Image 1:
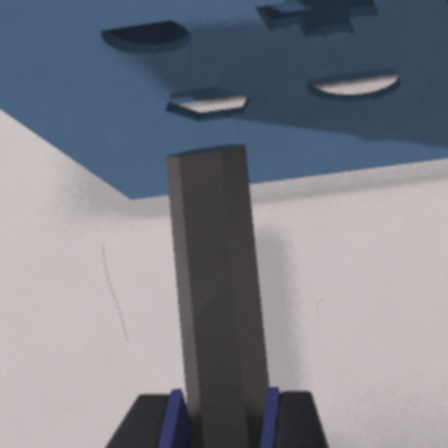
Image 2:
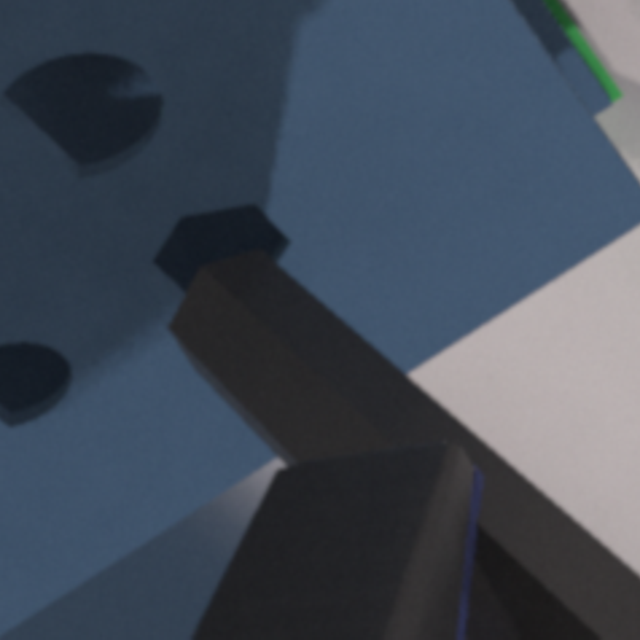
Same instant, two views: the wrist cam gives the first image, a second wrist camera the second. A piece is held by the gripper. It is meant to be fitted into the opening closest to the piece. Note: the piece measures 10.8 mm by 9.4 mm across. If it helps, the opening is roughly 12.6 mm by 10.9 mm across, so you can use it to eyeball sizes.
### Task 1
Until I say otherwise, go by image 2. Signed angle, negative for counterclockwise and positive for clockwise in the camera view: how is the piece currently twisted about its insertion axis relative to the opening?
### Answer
10°
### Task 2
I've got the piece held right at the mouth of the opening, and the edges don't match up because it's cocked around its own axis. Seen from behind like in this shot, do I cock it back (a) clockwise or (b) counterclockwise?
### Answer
b
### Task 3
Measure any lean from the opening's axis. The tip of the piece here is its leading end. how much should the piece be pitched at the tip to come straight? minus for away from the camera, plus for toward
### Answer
+14°
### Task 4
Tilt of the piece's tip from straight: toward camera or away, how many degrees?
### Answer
Away, 14°
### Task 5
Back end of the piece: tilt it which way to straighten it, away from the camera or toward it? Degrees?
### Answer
Away from the camera, 14°
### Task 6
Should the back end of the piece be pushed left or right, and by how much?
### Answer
Left, 23°
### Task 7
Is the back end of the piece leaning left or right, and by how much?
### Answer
Right, 23°
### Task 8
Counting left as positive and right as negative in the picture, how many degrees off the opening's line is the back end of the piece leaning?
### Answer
-23°
